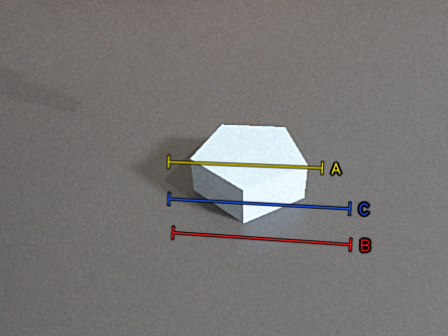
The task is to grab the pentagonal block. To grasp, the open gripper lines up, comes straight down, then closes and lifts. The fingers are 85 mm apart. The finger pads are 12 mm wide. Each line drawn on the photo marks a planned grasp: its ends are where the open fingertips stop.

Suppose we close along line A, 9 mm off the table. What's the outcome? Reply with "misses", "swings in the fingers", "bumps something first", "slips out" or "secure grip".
secure grip
